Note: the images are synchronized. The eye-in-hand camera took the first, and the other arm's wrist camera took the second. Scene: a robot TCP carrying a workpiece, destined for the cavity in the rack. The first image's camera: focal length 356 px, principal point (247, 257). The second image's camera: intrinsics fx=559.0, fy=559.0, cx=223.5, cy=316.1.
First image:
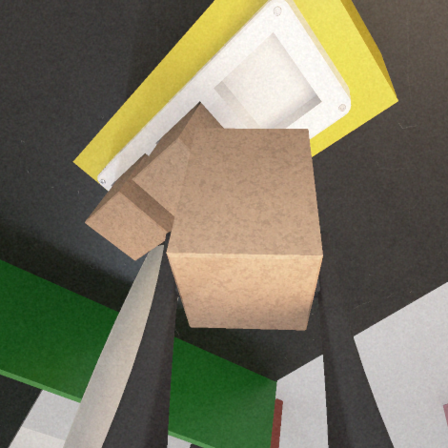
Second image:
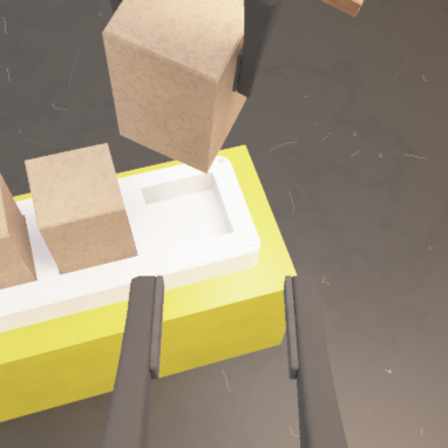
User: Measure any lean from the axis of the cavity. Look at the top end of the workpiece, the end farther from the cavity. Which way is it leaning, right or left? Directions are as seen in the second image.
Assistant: Right
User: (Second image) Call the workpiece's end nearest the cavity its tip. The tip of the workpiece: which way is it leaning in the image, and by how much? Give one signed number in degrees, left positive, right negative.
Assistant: 2°
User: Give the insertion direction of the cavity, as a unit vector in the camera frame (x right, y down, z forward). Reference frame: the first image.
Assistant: [0.16, -0.69, 0.70]
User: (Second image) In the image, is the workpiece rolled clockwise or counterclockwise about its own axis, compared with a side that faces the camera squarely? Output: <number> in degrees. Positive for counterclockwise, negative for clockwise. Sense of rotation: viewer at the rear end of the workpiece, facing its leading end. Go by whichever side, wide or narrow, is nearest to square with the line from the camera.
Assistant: -24
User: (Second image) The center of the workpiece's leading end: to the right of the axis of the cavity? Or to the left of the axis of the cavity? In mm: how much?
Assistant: right, 1.3 mm
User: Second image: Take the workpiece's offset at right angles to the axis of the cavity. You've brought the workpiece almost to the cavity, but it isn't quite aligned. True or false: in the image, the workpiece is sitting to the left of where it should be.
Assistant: False
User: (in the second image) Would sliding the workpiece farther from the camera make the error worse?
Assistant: No
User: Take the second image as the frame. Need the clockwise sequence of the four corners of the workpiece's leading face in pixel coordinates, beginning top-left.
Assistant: (163, 65), (243, 101), (205, 173), (122, 135)
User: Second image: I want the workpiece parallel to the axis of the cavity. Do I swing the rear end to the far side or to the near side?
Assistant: far side
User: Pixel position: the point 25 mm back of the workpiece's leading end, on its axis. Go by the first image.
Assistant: (250, 213)
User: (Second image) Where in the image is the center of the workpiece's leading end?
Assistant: (184, 118)
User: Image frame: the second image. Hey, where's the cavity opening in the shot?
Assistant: (186, 209)
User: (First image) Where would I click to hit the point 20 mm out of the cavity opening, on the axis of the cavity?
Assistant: (262, 108)
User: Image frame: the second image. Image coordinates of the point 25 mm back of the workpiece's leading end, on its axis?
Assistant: (184, 82)
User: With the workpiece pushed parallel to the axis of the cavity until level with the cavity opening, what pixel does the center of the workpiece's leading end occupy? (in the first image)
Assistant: (272, 101)
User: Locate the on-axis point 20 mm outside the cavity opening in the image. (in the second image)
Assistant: (185, 189)
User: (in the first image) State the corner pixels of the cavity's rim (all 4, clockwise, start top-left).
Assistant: (213, 88), (273, 31), (322, 101), (262, 145)
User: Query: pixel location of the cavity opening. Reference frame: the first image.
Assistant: (267, 95)
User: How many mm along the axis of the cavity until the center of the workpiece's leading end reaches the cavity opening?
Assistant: 79.5 mm
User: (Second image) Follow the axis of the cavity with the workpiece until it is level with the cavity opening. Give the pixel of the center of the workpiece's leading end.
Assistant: (189, 216)
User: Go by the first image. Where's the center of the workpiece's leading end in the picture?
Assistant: (252, 172)
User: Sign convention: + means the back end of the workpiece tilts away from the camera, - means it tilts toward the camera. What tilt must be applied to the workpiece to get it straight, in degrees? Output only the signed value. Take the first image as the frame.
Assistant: -5
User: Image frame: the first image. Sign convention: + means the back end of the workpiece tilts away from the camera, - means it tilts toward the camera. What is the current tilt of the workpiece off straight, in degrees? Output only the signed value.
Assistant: +5
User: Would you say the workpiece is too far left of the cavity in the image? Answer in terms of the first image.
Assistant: No
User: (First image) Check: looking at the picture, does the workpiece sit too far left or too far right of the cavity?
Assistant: Too far right
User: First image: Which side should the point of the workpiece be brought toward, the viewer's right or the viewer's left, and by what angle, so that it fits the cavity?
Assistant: The viewer's right, 8°
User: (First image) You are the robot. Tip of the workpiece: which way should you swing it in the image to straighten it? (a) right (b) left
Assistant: a
